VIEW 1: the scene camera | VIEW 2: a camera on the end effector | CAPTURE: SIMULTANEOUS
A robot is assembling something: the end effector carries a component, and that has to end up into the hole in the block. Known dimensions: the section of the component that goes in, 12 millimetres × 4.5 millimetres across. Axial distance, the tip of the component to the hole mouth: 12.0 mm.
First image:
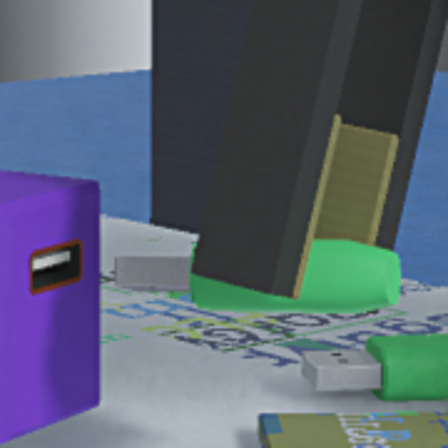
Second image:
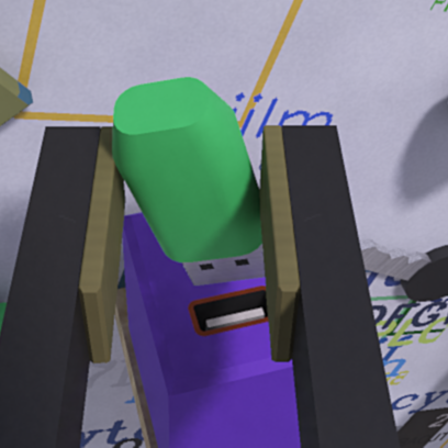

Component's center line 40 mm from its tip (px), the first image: [388, 277]
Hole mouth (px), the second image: [233, 310]
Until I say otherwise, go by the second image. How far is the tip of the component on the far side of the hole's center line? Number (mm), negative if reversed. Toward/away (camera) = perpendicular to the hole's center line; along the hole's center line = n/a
-0.3
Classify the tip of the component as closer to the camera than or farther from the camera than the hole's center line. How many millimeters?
Closer, 0.3 mm
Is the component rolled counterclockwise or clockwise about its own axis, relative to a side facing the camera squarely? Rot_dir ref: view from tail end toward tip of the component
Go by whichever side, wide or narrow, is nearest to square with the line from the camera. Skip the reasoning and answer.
Clockwise
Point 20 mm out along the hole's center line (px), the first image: [166, 281]
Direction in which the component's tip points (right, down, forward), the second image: [0.23, 0.57, 0.79]
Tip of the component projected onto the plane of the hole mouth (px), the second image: [227, 311]
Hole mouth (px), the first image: [56, 266]
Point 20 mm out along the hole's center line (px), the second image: [241, 236]
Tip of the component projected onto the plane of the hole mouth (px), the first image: [60, 265]
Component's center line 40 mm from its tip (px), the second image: [161, 108]
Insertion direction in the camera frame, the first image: [-0.84, -0.06, 0.55]
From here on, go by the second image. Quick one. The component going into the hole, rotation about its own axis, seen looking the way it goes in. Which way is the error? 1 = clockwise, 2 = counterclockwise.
1
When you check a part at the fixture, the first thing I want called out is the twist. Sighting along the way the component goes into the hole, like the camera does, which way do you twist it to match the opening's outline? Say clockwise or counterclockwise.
counterclockwise
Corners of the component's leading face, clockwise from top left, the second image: [193, 260], [269, 251], [271, 277], [193, 286]
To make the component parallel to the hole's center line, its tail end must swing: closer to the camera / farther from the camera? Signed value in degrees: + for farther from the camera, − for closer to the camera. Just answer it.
9
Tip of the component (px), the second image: [231, 268]
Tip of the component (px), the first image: [125, 274]
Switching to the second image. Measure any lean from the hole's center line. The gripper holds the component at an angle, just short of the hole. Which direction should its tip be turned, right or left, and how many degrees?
Left, 14 degrees
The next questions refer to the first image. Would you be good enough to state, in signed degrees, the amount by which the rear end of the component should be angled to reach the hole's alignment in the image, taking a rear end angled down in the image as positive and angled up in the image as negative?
+7°
